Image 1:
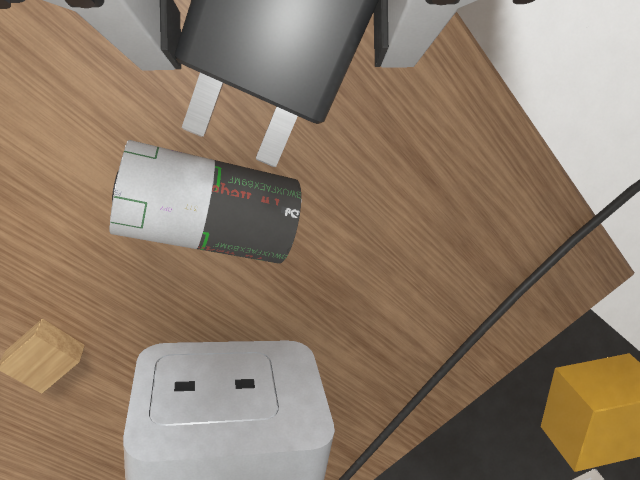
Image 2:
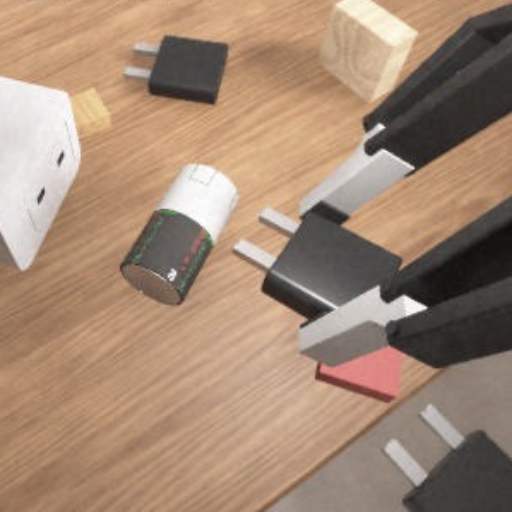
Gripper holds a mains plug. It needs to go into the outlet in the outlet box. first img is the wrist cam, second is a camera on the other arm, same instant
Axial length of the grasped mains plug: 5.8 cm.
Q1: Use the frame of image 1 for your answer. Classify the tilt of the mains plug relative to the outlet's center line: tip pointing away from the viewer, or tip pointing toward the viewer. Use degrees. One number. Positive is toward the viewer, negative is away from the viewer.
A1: 0
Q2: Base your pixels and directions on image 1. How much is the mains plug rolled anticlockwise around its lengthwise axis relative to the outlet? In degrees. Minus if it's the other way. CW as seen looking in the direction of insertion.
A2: -10
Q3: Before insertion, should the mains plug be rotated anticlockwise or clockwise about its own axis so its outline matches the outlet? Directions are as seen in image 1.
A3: Anticlockwise
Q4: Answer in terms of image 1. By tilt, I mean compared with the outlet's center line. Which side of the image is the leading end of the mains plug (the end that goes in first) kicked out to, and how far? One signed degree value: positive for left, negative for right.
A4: 16°
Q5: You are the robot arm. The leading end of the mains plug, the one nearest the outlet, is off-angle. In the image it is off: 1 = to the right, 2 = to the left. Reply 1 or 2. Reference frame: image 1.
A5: 2
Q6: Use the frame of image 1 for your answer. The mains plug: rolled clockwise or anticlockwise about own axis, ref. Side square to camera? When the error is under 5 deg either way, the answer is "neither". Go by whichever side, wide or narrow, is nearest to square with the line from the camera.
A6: neither
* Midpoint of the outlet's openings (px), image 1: (215, 385)
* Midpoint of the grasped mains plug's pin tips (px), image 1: (230, 147)
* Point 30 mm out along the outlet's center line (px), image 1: (219, 319)
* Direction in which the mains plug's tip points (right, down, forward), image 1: [-0.41, 0.84, 0.36]
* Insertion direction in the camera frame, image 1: [-0.14, 0.89, 0.44]
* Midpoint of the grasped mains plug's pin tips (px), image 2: (249, 229)
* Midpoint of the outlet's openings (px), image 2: (51, 176)
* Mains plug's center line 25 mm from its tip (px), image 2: (303, 258)
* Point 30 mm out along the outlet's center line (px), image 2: (112, 193)
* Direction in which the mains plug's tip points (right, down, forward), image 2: [-0.81, -0.46, 0.35]
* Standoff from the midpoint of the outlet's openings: 92.0 mm
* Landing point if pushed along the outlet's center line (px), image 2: (50, 175)
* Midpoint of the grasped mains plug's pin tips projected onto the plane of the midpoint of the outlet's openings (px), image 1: (215, 386)
